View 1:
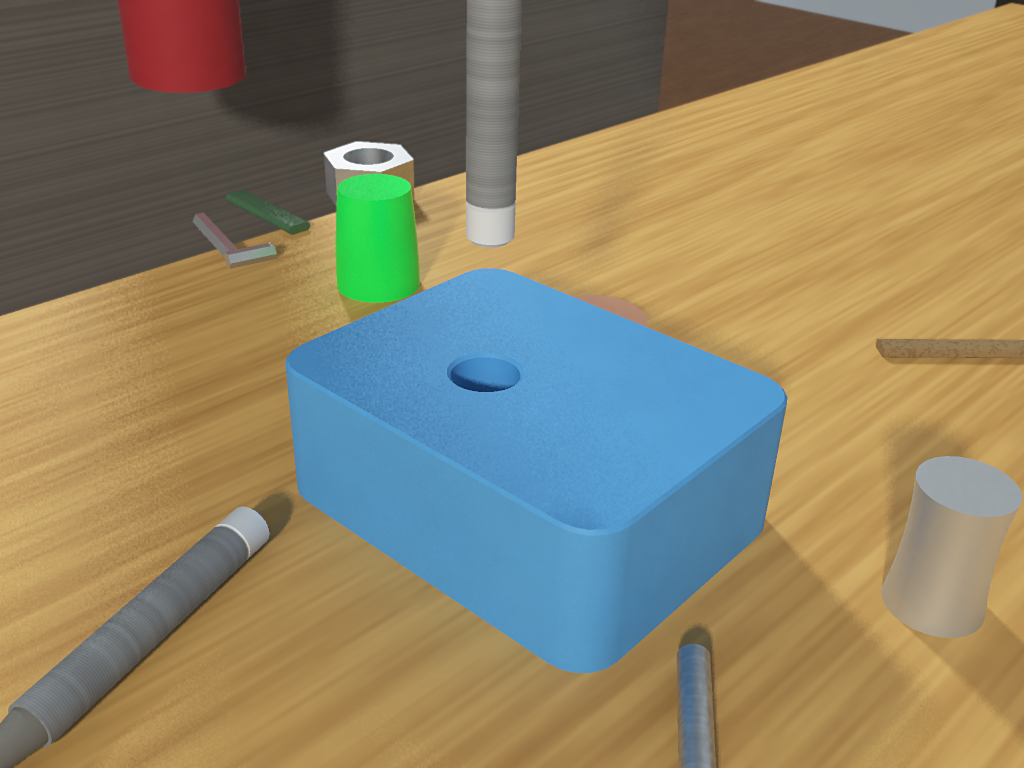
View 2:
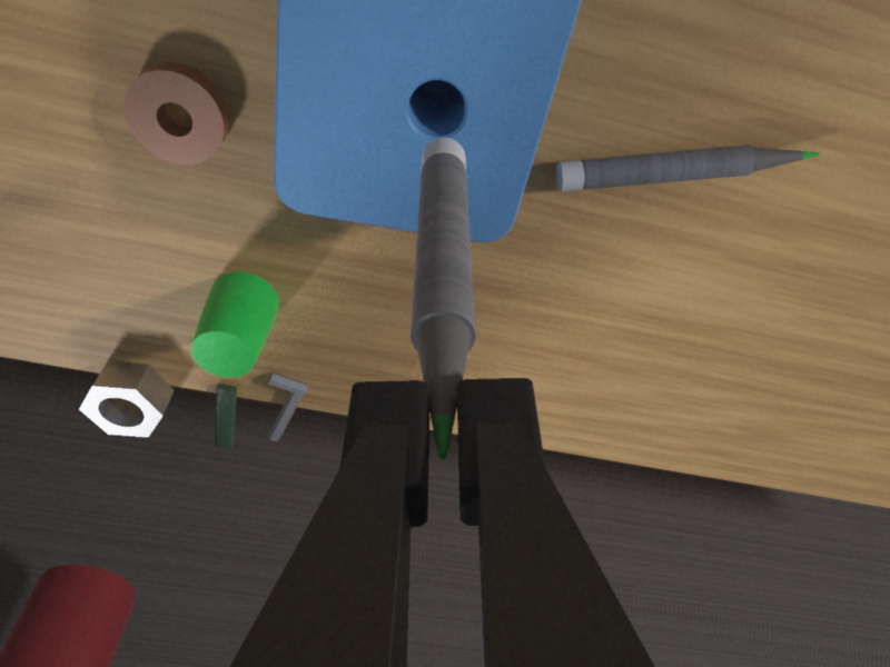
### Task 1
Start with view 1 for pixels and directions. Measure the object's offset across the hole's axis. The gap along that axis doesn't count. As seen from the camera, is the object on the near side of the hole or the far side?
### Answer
near
